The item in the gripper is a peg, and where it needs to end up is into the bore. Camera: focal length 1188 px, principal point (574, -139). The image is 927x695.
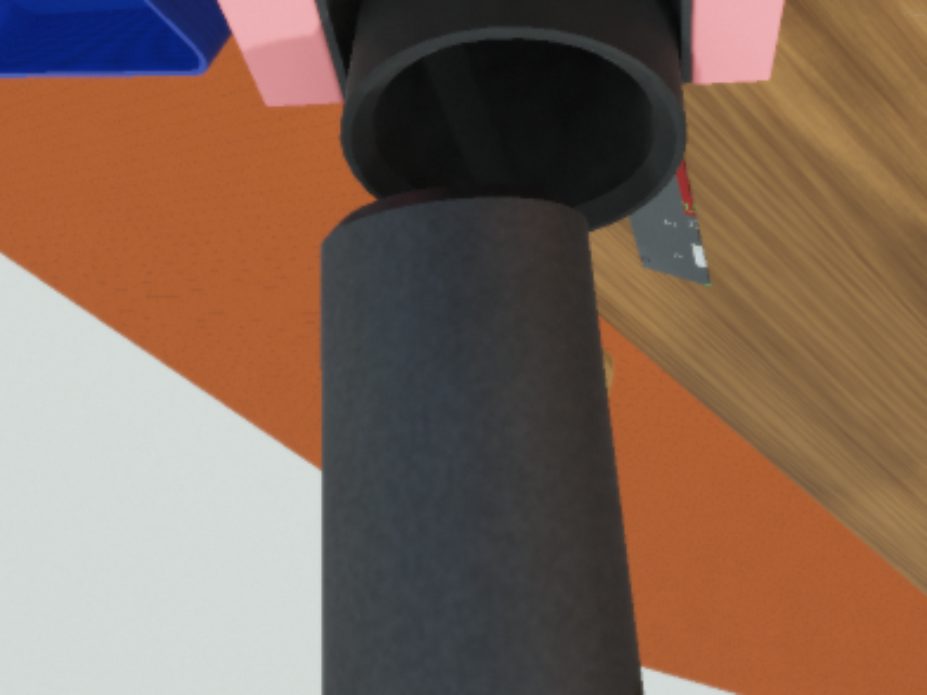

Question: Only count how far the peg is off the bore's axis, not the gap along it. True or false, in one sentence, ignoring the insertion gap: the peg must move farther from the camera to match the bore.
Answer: False, it must not move farther from the camera.

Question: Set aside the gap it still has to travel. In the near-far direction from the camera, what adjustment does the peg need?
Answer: Move it nearer the camera.

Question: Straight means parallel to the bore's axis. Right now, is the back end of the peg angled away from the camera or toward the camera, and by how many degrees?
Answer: Away from the camera, 18 degrees

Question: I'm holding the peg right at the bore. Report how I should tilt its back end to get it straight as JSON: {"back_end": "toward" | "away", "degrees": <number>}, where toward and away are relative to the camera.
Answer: {"back_end": "toward", "degrees": 18}

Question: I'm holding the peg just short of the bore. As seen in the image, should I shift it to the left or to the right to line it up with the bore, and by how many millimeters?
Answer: To the right, 5.9 mm

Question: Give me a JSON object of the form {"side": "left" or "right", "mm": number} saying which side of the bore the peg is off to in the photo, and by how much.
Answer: {"side": "left", "mm": 5.9}

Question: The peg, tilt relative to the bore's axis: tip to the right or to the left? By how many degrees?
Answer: 7° left
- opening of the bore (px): (514, 147)
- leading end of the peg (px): (454, 219)
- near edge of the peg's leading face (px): (458, 184)
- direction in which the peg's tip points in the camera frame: [-0.12, -0.84, 0.53]
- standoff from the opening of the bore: 6.7 mm
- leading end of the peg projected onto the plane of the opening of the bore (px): (458, 165)
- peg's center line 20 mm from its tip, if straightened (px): (441, 409)
